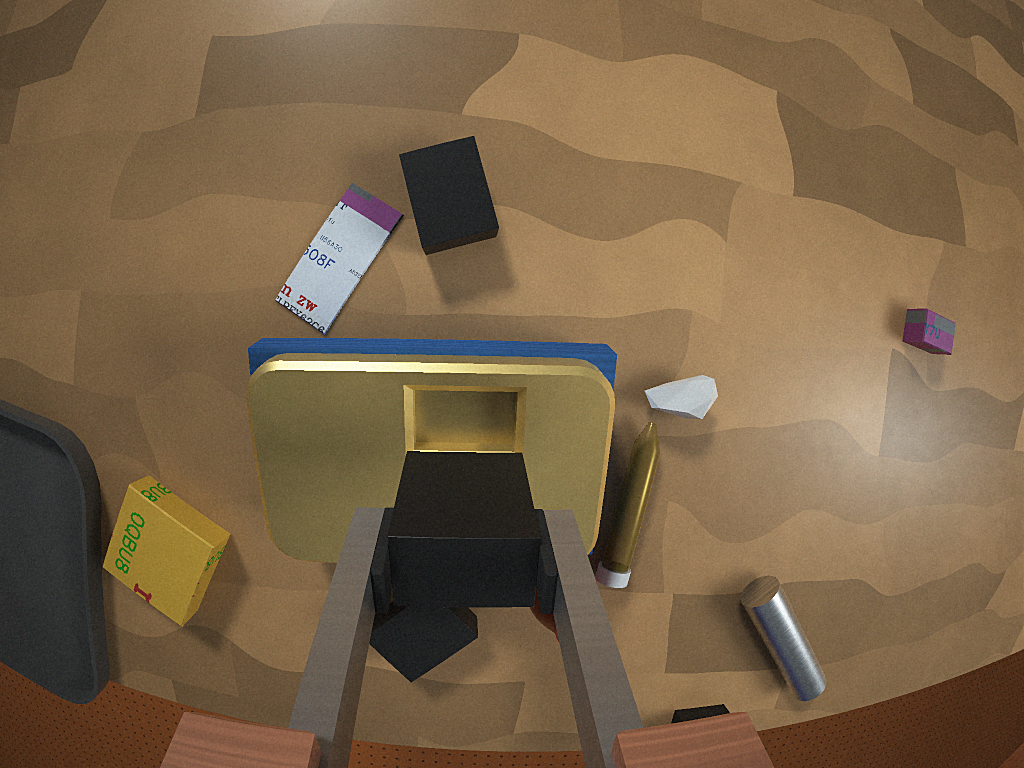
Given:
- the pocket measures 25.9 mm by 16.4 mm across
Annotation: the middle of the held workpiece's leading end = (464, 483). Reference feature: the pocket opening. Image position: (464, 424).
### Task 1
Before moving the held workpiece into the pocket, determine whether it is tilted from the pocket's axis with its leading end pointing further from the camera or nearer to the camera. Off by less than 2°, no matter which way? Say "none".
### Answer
none
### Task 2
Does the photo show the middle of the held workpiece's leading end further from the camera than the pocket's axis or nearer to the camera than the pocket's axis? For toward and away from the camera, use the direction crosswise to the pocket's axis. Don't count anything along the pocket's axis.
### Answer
Further
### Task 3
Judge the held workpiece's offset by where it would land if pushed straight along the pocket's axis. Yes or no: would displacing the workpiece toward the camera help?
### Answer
Yes
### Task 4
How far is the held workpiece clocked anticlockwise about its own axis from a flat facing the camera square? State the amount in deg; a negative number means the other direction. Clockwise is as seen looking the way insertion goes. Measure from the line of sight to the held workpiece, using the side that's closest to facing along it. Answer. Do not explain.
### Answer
0
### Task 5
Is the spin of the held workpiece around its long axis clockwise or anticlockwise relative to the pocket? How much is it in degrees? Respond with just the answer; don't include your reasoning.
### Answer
0°
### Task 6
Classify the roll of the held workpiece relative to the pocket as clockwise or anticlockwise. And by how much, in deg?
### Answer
0°
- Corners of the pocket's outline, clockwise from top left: (411, 392), (518, 394), (515, 455), (413, 453)
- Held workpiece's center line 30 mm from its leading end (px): (464, 566)
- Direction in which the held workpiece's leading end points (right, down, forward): [-0.08, -0.32, 0.94]
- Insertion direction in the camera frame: [-0.08, -0.32, 0.94]
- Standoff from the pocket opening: 18.1 mm
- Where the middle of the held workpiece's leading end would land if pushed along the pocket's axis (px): (464, 448)
